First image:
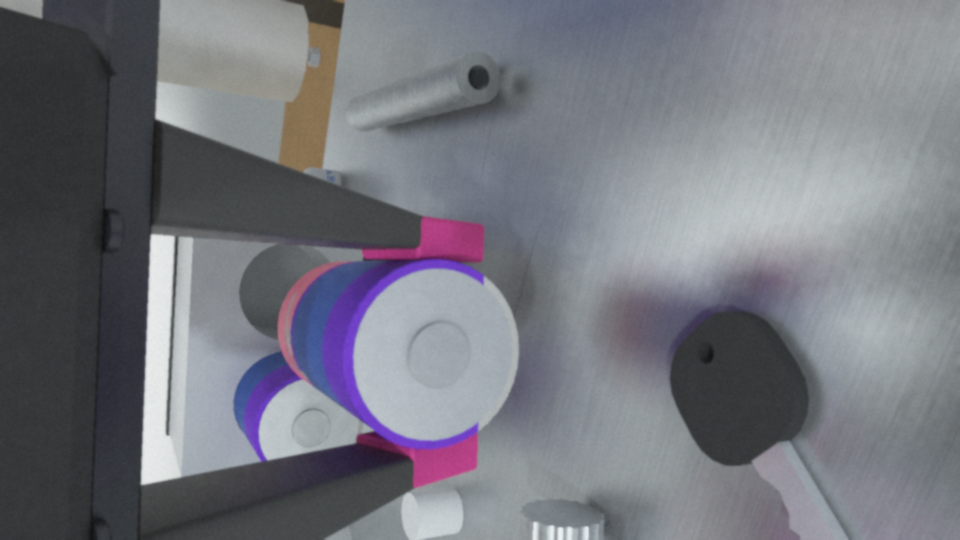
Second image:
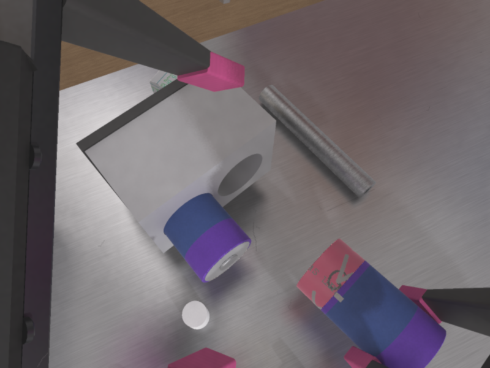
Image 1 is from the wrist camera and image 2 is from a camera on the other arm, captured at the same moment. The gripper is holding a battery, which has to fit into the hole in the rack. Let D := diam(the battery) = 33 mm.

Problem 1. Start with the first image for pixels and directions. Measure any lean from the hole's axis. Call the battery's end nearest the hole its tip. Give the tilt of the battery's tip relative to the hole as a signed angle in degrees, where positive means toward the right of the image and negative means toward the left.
+2°
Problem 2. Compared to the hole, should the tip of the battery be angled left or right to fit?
Left.
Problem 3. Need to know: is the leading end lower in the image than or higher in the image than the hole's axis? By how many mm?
Lower, 2 mm
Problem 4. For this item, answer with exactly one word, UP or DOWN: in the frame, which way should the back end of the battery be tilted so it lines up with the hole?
DOWN
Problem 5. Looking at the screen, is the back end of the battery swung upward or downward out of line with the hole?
upward
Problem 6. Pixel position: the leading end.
(344, 326)
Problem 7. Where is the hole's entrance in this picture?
(290, 291)
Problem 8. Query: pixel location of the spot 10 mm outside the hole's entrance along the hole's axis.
(298, 295)
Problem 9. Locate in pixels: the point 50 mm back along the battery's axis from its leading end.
(414, 347)
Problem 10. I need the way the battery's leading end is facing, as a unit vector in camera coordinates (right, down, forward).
[-0.45, -0.01, 0.90]
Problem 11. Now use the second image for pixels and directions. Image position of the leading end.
(317, 262)
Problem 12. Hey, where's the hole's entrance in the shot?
(240, 175)
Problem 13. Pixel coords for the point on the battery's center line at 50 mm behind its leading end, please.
(400, 338)
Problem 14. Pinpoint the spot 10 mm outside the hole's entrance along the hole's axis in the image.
(251, 187)
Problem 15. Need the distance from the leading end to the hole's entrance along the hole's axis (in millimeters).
64 mm
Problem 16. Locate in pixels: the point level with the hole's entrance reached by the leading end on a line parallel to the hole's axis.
(237, 176)
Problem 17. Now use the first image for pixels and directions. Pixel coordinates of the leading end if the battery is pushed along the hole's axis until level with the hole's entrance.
(286, 297)
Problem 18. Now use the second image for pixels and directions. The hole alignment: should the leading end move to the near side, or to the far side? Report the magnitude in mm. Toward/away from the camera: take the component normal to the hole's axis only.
Far side, 2 mm
